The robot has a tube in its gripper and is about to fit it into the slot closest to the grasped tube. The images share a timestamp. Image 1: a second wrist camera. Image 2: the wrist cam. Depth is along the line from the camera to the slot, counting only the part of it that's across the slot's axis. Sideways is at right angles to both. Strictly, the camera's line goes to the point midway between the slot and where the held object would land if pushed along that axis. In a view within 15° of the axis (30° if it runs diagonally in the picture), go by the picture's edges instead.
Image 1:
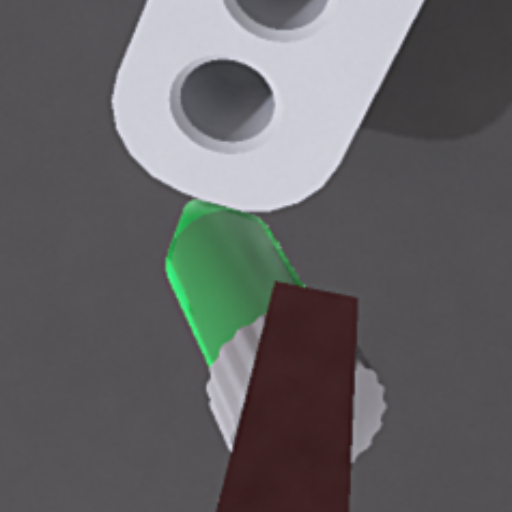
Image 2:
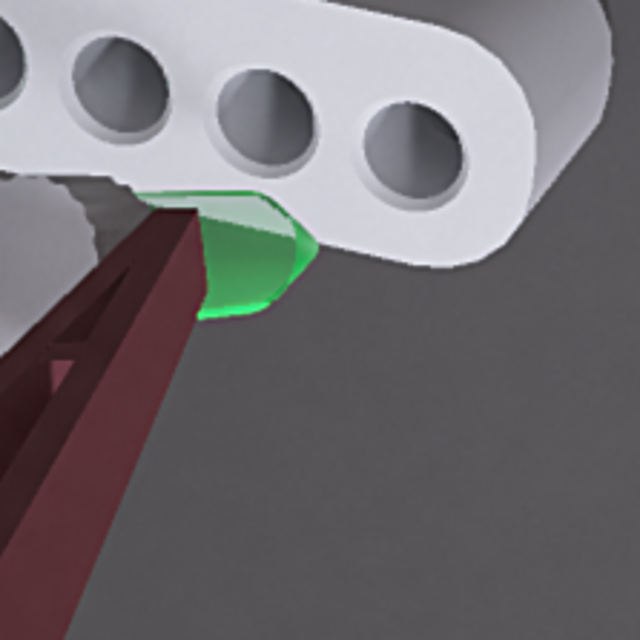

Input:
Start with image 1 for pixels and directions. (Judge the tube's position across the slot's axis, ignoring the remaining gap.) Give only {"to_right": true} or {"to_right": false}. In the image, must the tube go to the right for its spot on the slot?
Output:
{"to_right": false}
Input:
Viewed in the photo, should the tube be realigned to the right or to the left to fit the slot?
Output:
Left
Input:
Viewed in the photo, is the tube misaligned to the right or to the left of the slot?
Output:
Right
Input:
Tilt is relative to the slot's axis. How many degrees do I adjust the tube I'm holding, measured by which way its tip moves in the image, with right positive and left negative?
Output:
23°
